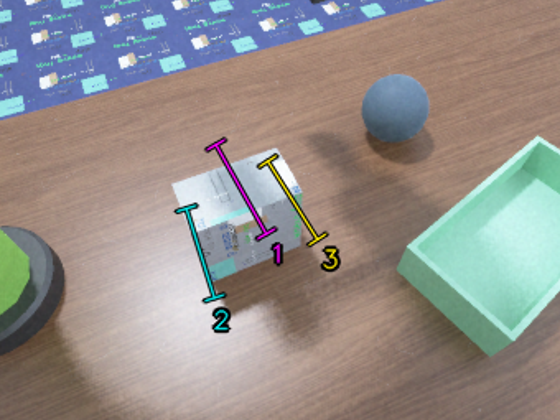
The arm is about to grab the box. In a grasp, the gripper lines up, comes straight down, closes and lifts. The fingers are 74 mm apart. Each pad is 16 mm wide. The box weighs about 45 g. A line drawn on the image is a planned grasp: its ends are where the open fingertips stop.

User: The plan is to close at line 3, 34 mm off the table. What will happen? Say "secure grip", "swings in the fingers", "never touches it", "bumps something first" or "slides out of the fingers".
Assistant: secure grip
